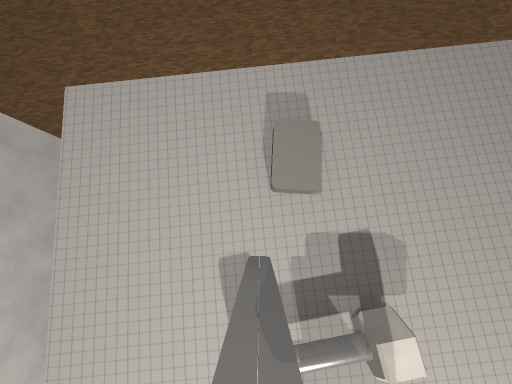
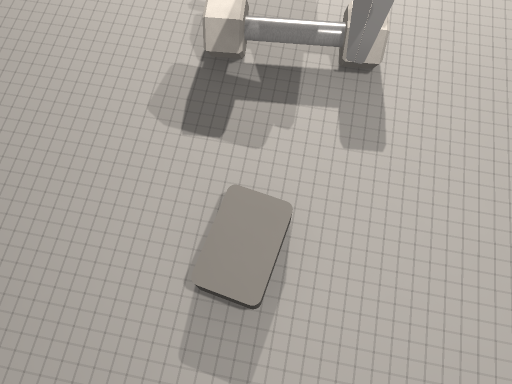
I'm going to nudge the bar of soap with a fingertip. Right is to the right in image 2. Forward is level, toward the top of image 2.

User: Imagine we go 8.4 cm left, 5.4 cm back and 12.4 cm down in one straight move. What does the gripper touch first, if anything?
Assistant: The bar of soap
